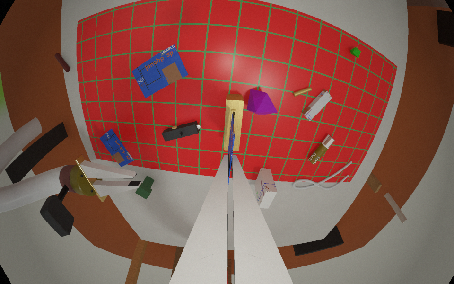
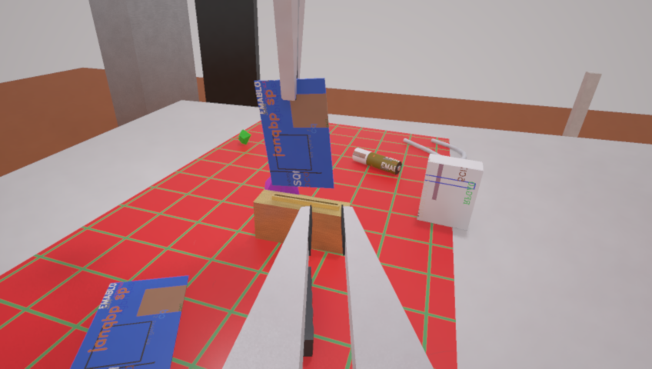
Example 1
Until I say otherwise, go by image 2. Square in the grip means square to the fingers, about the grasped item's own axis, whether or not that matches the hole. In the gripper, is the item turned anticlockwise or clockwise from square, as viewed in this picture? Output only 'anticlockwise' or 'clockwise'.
clockwise
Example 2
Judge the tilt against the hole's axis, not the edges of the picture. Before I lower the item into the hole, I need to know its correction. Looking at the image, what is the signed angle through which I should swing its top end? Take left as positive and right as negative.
-7°
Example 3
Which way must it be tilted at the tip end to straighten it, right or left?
left
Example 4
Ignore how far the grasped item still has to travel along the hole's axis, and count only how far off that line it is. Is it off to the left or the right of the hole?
left
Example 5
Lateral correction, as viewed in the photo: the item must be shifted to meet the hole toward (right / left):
Right
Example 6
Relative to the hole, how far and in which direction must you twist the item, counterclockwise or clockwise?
Twist it 3° counterclockwise.
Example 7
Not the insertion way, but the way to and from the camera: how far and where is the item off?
2.4 mm too close to the camera
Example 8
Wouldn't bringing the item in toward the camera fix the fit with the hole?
No
